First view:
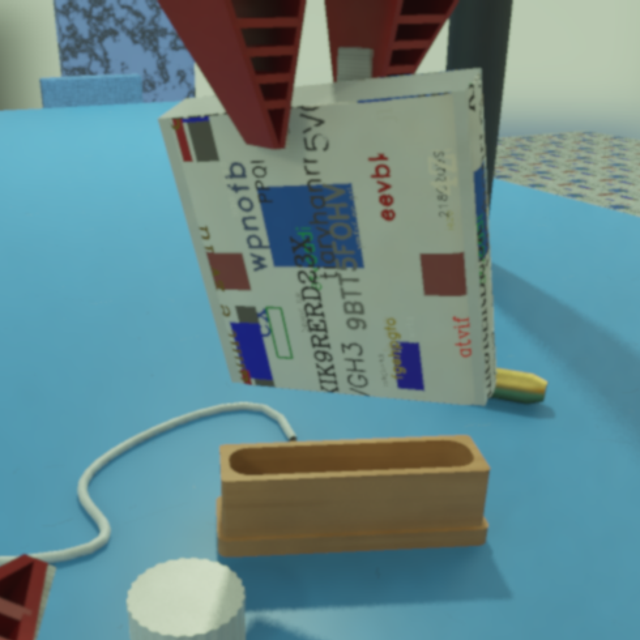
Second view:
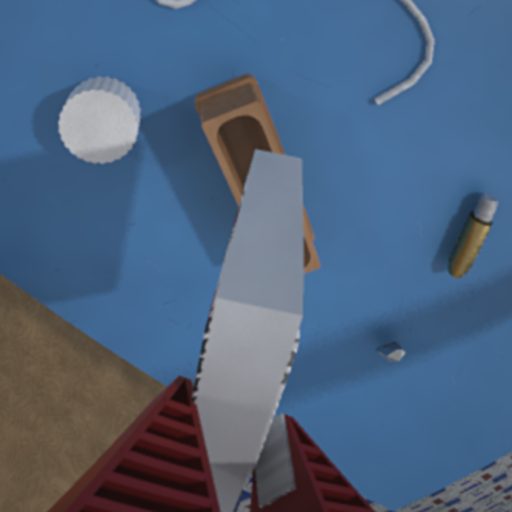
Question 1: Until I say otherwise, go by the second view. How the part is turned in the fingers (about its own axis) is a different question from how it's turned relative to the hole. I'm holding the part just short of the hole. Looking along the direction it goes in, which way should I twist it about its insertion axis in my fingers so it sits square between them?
Clockwise
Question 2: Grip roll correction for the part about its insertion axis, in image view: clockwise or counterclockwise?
clockwise
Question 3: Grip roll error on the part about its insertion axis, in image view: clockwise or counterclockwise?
counterclockwise
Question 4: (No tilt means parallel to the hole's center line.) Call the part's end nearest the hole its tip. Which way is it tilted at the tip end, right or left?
right
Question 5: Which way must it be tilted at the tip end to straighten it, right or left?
left
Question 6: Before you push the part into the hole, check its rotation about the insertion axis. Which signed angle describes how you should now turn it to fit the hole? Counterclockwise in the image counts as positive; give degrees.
+30°
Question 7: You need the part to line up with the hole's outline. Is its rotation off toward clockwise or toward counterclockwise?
It's off toward clockwise.
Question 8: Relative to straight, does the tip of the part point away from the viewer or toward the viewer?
away
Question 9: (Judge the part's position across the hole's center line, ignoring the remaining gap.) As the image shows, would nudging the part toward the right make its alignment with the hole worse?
No
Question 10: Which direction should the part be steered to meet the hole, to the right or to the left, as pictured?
It should be steered to the right.
